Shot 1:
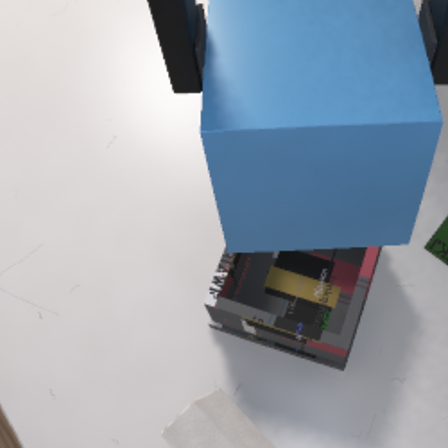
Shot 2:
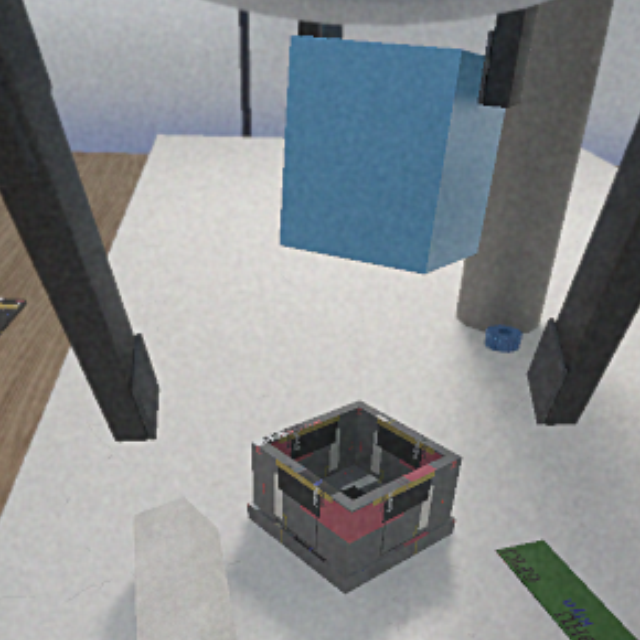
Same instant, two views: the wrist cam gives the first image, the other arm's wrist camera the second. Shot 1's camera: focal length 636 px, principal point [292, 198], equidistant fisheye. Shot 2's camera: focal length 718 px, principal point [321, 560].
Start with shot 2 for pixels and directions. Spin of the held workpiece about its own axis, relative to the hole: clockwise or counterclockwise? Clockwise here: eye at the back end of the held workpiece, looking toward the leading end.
Counterclockwise
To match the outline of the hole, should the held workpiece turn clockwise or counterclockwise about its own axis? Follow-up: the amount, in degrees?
Clockwise, 21°
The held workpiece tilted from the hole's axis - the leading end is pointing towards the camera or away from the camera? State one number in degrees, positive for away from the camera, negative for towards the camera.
-7
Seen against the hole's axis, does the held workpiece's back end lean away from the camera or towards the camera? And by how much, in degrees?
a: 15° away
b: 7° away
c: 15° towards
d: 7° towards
b
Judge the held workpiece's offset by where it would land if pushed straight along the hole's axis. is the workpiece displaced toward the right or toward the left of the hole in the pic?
toward the right
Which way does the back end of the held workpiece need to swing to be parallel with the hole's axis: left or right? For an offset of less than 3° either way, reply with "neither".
neither
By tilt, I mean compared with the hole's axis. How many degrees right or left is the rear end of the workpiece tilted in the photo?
2° right.
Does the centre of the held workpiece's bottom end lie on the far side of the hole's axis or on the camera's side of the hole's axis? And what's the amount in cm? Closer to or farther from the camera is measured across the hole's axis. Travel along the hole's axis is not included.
Camera's side, 0.33 cm
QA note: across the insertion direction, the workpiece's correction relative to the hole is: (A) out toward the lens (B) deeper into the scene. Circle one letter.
B
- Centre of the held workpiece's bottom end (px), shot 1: [313, 174]
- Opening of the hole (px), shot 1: [298, 258]
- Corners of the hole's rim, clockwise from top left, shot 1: [260, 187], [375, 221], [340, 335], [218, 296]
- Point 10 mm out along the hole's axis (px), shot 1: [298, 251]
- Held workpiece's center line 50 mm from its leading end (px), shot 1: [314, 74]
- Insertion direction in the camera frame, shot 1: [0.00, 0.42, 0.91]
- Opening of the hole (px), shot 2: [356, 449]
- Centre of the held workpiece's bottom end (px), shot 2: [382, 250]
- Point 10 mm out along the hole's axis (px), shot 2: [357, 430]
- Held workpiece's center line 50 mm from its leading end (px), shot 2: [401, 97]
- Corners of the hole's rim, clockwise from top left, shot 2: [267, 442], [359, 406], [445, 455], [352, 500]
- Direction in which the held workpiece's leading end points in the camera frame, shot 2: [-0.09, 0.83, 0.55]
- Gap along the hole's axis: 9.17 cm
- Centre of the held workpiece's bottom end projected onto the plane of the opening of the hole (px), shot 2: [363, 453]
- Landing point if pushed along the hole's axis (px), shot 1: [308, 261]
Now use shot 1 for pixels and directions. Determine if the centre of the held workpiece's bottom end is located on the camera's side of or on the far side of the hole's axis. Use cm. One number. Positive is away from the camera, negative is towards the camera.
-0.12
